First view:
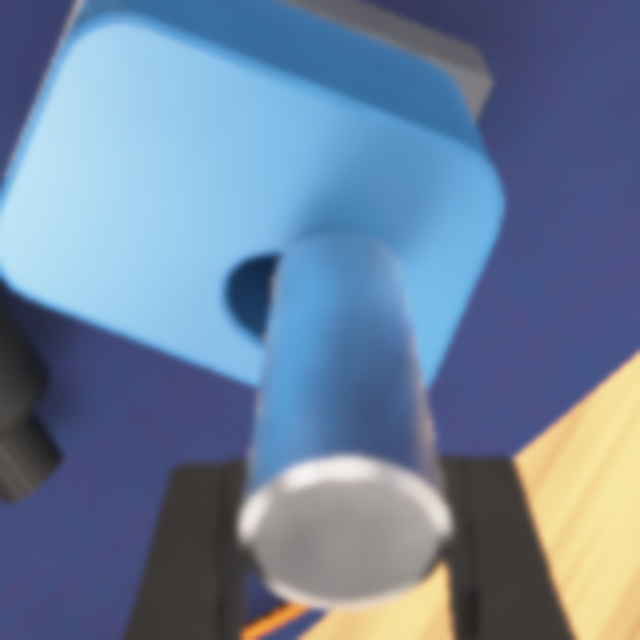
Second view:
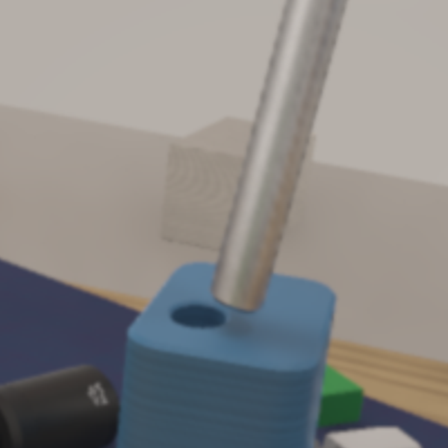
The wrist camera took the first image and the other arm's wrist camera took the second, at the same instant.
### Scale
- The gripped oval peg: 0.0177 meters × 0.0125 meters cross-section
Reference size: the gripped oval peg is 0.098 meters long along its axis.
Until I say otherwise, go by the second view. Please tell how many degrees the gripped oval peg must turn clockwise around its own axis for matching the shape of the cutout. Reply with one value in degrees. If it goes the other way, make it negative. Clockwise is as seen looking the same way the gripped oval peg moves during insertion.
24

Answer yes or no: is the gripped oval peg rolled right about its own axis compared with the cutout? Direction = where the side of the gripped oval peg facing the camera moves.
Yes

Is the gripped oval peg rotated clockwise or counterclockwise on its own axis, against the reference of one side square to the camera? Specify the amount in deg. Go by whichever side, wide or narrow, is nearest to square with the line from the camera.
19° counterclockwise

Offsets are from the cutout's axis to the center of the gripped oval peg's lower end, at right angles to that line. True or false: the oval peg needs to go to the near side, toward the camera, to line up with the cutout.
False

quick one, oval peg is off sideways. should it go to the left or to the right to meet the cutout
to the left

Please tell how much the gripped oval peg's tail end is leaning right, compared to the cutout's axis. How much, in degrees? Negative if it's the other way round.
8

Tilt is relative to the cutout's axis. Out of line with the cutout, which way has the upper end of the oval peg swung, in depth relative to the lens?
Away from the lens

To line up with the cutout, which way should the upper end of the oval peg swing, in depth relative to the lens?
Toward the lens
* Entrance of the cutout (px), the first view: [287, 304]
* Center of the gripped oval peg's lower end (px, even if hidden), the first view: [339, 274]
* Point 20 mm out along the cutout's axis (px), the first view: [289, 363]
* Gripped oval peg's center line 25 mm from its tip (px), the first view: [340, 319]
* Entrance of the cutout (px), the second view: [199, 314]
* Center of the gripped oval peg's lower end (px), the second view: [235, 302]
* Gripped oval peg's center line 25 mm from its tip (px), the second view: [262, 199]
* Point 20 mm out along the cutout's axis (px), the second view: [208, 233]
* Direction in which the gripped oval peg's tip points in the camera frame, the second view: [-0.26, 0.93, 0.25]
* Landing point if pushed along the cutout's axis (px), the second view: [232, 325]
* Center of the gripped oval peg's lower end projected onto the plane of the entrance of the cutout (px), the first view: [337, 259]

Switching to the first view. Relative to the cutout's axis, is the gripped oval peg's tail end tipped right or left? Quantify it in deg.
1° left

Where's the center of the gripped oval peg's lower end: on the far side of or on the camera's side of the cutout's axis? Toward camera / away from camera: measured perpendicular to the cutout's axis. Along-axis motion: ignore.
Camera's side
